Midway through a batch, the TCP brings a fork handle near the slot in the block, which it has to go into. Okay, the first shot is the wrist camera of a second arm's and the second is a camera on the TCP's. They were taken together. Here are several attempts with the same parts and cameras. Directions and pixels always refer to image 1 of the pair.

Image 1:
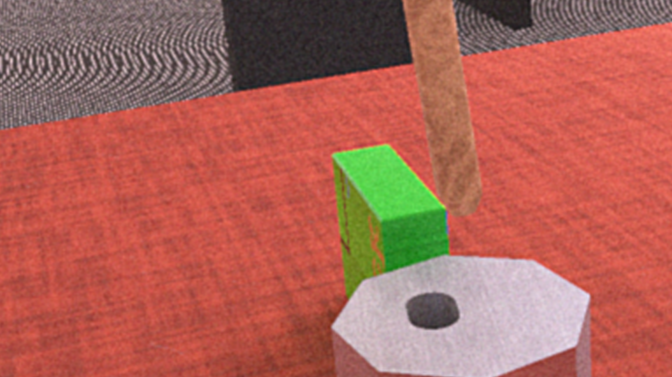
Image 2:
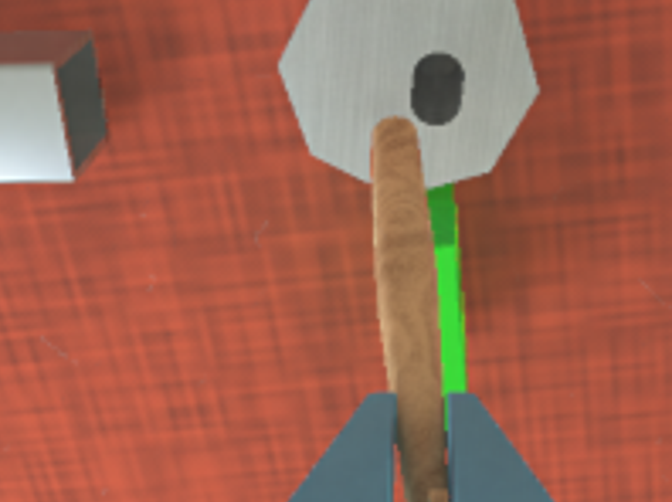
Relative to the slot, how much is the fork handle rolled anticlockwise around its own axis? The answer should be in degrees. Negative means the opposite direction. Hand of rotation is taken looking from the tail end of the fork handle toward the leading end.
+2
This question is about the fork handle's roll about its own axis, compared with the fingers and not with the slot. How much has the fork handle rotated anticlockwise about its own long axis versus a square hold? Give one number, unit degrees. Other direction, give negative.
-4
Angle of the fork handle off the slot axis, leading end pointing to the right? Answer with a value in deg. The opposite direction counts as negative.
+6
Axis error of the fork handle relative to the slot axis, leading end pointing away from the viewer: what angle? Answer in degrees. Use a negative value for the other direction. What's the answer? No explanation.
-4
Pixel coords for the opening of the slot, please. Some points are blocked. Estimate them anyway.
(432, 310)
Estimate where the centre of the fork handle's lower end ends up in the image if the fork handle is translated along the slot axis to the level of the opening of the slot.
(467, 296)

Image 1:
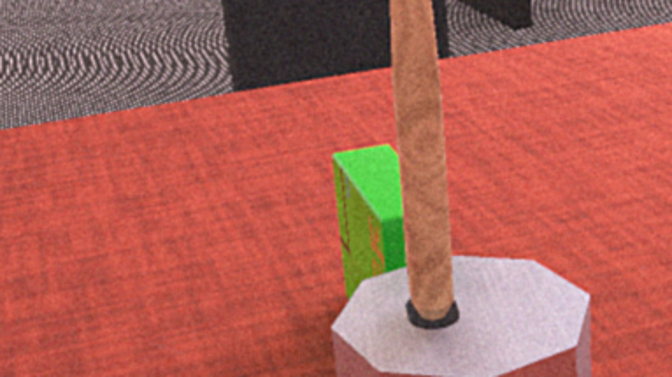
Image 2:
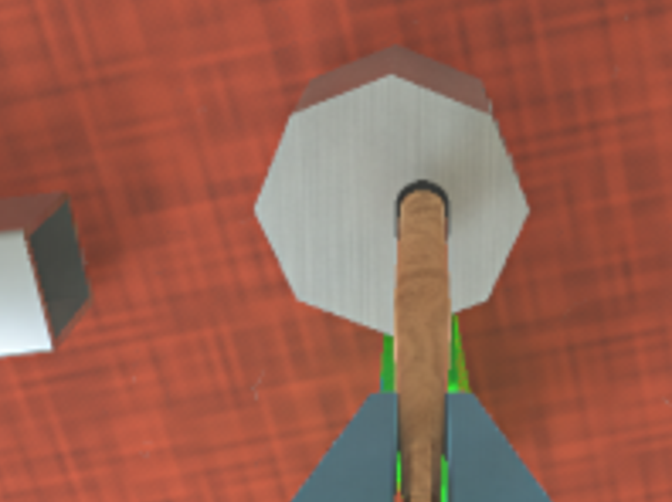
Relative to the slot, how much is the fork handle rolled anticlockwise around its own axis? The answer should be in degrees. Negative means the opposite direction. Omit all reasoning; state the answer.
0
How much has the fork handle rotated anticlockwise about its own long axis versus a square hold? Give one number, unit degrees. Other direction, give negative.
0
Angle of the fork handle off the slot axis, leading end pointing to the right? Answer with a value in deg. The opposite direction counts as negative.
0
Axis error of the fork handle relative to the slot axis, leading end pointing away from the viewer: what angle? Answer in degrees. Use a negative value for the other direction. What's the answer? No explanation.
0
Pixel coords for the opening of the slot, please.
(432, 310)
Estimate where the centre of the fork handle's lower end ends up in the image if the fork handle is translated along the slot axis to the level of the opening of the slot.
(432, 310)

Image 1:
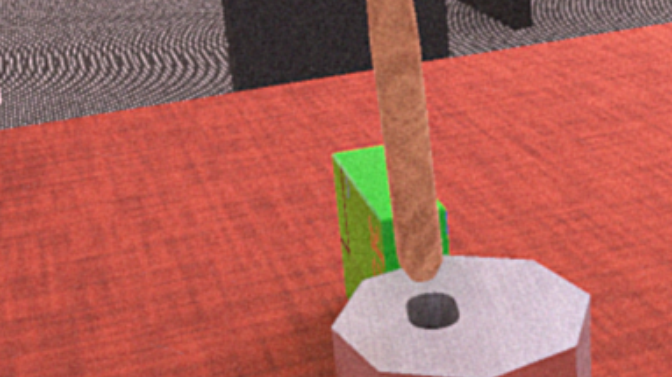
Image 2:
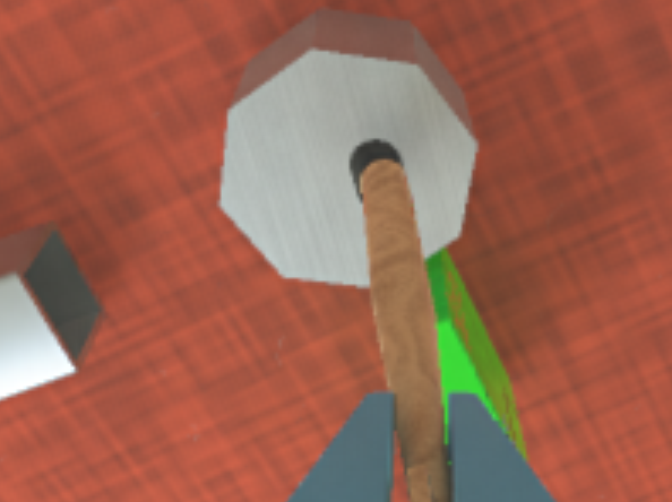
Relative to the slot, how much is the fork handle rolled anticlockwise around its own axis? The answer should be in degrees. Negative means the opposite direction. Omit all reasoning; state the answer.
0
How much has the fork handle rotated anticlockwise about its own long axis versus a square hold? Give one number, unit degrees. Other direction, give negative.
+13
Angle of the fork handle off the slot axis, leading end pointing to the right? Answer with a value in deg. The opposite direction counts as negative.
+2
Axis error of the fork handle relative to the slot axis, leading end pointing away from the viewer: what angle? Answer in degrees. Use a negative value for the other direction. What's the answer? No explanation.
0
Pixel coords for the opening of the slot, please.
(432, 310)
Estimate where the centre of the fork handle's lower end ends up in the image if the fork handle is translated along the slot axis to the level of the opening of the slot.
(424, 314)

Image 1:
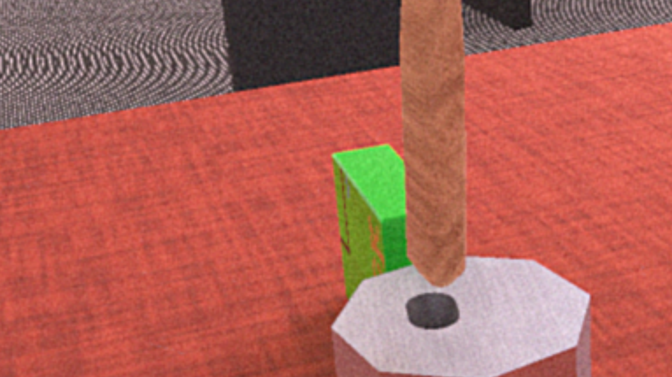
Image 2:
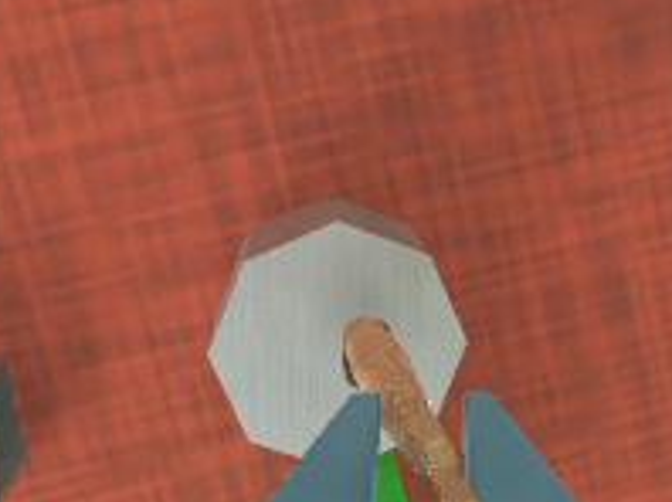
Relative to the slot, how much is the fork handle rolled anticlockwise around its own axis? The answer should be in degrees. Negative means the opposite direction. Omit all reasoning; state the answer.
+23
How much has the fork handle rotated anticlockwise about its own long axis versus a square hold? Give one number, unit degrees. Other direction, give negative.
+25
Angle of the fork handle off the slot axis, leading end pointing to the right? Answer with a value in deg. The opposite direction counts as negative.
-2
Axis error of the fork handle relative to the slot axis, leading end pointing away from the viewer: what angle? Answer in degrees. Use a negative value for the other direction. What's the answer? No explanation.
+11
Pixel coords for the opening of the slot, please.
(432, 310)
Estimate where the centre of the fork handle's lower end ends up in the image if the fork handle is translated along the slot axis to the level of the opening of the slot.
(439, 320)

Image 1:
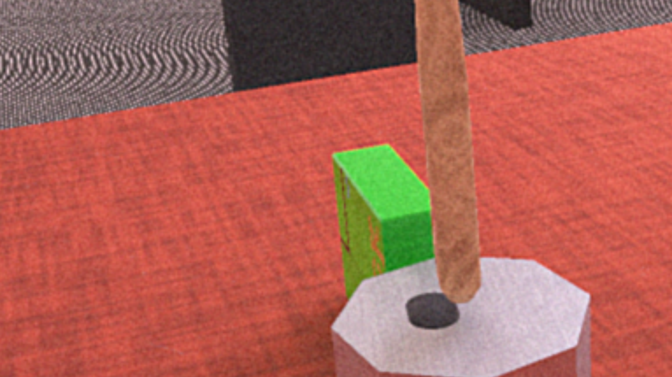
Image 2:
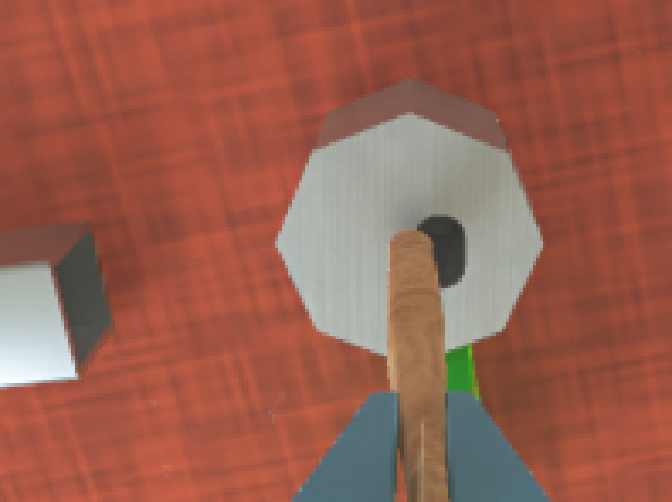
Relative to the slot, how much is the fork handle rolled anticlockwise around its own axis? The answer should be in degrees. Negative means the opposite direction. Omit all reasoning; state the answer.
-2
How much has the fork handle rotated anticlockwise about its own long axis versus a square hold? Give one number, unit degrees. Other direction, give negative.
-2
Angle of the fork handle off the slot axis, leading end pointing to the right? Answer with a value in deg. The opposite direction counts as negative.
+1
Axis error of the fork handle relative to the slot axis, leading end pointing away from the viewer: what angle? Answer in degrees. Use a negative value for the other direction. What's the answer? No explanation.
+6
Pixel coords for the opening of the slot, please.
(432, 310)
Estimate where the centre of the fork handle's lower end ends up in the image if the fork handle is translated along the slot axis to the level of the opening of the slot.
(461, 306)

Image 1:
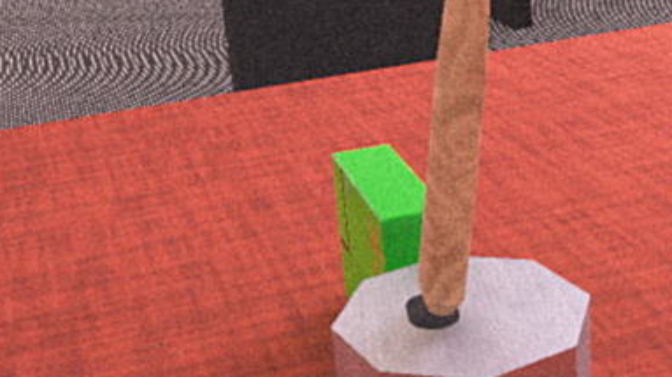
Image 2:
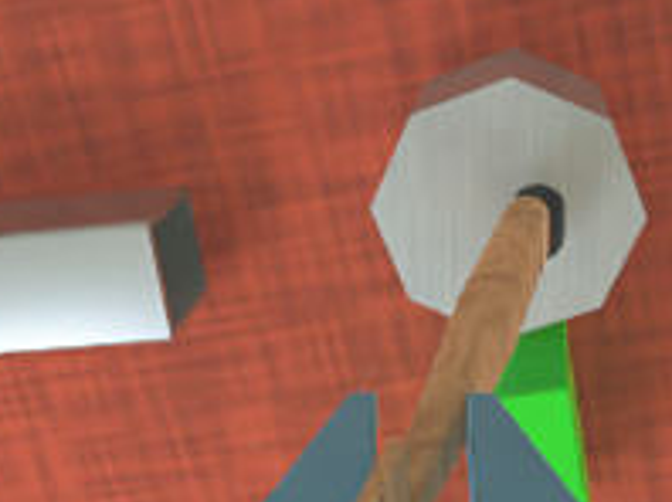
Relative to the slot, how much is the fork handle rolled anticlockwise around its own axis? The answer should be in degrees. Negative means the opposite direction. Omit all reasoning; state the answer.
+3
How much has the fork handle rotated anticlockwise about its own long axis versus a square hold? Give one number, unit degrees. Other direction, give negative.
+3
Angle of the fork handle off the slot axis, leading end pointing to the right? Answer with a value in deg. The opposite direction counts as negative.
-8
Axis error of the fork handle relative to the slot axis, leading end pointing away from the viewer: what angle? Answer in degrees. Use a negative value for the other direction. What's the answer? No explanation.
-1
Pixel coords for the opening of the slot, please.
(432, 310)
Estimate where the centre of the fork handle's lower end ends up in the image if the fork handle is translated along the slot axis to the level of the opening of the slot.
(439, 309)
